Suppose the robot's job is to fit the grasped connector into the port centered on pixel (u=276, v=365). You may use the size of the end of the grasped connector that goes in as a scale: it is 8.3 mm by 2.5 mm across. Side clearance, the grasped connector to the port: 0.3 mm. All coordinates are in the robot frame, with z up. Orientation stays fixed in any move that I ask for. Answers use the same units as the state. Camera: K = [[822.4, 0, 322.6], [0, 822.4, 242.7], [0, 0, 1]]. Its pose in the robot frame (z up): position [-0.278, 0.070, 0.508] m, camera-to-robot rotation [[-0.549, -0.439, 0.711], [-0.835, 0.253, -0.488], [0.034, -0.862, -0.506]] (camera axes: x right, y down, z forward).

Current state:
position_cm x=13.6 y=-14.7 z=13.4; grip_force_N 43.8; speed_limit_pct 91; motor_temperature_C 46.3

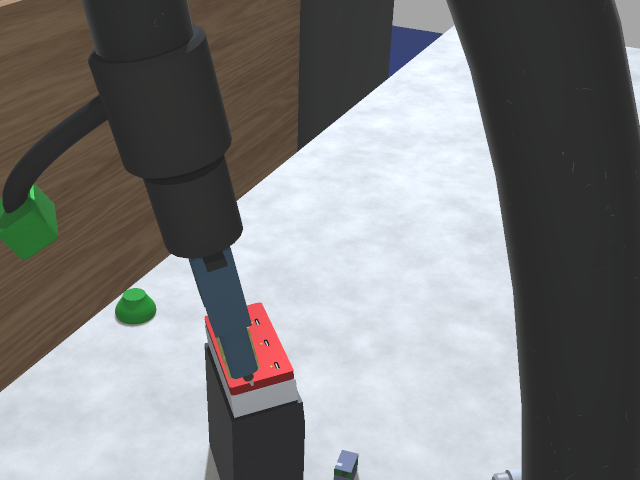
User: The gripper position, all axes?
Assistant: x=13.6 y=-14.7 z=13.4

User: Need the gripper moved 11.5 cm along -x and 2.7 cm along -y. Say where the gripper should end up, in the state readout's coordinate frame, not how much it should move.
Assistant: x=2.1 y=-17.4 z=13.4

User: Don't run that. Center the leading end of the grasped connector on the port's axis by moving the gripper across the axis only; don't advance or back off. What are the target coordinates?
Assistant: x=15.1 y=-17.6 z=13.7
